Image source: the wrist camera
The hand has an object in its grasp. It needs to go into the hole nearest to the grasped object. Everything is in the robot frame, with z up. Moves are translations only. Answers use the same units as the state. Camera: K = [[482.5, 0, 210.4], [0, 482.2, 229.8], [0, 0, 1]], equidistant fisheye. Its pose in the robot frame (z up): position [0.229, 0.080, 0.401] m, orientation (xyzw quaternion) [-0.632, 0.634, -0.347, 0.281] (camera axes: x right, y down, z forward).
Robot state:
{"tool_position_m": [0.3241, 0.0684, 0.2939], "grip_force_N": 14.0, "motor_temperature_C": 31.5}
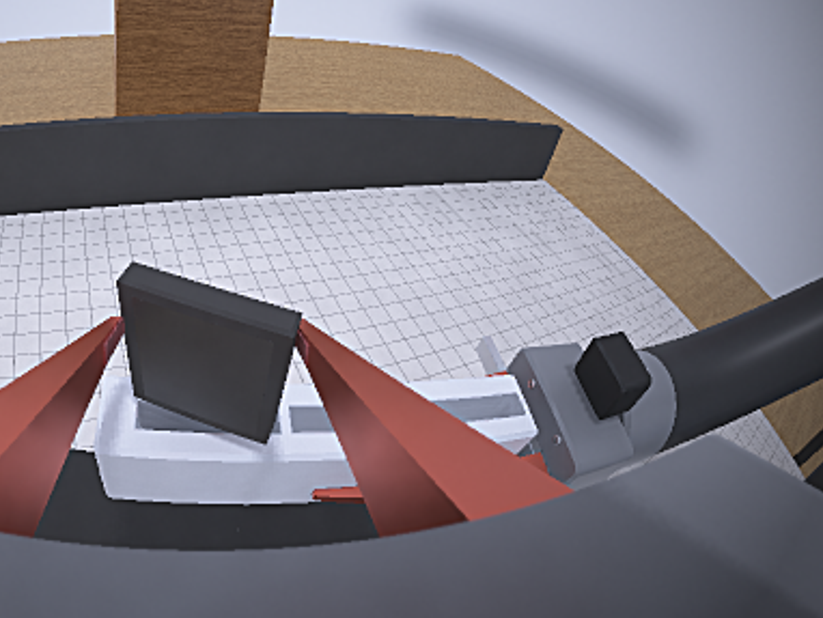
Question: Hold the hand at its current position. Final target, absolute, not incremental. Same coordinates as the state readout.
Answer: [0.3241, 0.0684, 0.2939]
